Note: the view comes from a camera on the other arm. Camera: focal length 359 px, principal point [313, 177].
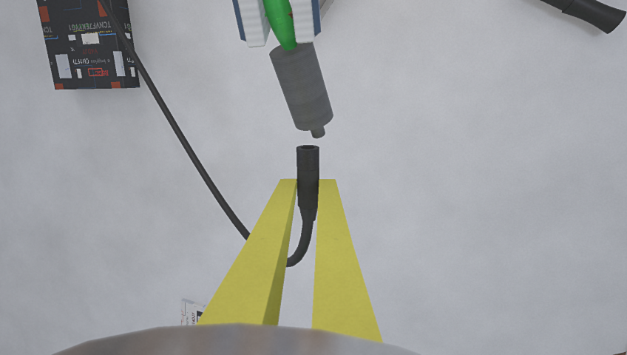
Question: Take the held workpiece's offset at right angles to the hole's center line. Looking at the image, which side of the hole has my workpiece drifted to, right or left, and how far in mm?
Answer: Right, 4 mm
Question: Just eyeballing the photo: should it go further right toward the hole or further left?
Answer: It should go further left.
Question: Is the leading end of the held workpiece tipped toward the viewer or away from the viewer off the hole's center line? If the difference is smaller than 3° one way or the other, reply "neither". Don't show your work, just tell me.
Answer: away
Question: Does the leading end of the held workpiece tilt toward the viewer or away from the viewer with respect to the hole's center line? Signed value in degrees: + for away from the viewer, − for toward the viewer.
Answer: 20
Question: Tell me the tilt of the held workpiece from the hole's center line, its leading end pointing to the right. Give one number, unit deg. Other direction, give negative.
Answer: 16
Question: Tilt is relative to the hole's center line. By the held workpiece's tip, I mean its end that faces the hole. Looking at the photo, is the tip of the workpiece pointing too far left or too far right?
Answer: It's pointing too far right.
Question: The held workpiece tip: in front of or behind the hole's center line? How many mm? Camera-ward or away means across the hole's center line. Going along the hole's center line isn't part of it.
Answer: 1 mm in front
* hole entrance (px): [307, 147]
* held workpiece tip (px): [318, 134]
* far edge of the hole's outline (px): [307, 145]
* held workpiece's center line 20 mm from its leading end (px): [303, 86]
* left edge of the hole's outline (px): [300, 147]
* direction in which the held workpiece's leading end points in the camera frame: [0.28, 0.75, 0.60]
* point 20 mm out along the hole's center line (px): [306, 93]
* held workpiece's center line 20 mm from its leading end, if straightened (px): [318, 79]
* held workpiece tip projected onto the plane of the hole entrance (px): [319, 148]
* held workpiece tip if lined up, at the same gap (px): [307, 134]
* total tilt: 25°
